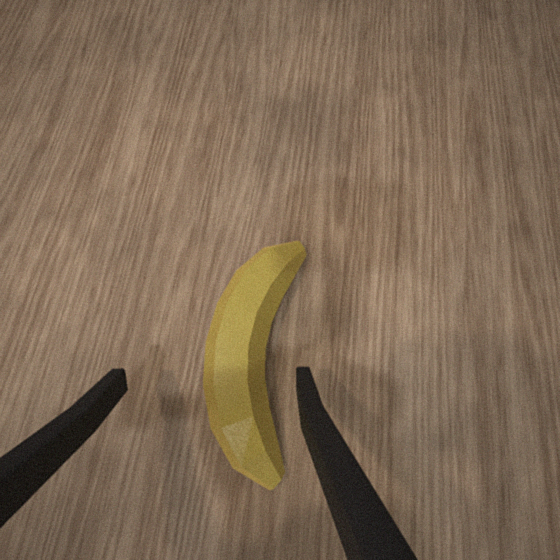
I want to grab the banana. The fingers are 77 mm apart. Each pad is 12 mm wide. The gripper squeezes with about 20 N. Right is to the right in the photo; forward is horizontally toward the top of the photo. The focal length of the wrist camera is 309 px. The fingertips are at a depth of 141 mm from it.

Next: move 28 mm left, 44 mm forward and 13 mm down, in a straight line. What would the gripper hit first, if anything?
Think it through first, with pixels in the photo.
Path of the gripper's tip: (211, 379) to (168, 292)
Height above the table: 31 mm to 18 mm
After 33 mm, a finger hits the banana at (260, 331).
Answer: The banana

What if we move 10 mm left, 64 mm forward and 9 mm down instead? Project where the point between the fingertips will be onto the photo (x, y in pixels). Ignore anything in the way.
(203, 253)

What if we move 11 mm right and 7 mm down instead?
(236, 378)

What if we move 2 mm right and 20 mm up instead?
(206, 380)

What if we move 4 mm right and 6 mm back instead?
(218, 392)

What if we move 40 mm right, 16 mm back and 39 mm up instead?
(309, 434)
